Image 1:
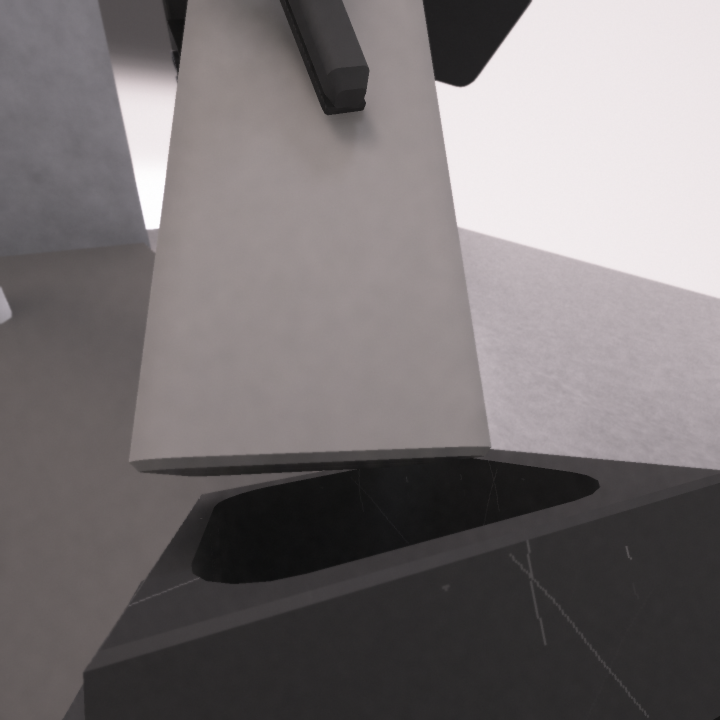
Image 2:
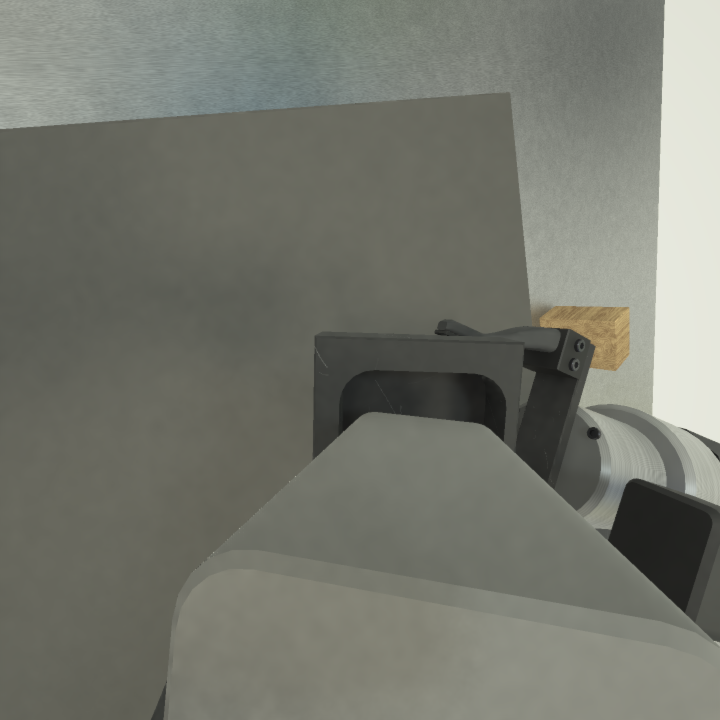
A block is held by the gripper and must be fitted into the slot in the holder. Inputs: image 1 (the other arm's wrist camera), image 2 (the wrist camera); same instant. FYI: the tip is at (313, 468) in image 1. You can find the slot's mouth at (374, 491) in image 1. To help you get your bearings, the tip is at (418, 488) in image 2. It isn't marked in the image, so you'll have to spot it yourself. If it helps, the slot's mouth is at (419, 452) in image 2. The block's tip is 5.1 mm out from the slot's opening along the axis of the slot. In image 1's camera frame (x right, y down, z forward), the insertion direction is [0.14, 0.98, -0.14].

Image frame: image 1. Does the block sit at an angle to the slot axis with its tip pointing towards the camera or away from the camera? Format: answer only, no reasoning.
Towards
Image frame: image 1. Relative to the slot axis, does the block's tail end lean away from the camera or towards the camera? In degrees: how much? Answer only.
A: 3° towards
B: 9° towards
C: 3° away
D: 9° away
D
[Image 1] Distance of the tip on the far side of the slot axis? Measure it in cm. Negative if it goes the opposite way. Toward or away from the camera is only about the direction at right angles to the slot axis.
-0.14
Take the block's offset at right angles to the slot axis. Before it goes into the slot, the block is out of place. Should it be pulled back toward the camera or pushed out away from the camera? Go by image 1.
Pushed out
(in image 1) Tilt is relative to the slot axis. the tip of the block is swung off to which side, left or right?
left
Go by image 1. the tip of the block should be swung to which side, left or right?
right
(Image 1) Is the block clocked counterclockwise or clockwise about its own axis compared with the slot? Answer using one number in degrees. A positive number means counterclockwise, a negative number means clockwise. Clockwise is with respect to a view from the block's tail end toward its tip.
-3
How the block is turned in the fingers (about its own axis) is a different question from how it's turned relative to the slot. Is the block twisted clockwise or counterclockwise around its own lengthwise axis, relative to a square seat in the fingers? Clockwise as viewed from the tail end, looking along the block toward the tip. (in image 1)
Clockwise
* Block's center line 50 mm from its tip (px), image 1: (309, 201)
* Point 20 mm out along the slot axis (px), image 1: (356, 367)
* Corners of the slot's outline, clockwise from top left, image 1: (218, 496), (438, 453), (643, 482), (172, 610)
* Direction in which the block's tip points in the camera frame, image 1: [0.05, 0.95, -0.30]
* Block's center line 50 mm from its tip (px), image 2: (418, 590)
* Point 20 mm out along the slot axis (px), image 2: (430, 482)
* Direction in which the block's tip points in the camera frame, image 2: [0.16, 0.01, 0.99]
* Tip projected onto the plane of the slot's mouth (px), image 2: (416, 480)
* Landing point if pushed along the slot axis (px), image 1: (317, 502)
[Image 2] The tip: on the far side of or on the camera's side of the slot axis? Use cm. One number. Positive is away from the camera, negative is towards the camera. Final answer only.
+0.83
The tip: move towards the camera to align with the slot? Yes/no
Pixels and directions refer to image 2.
Yes
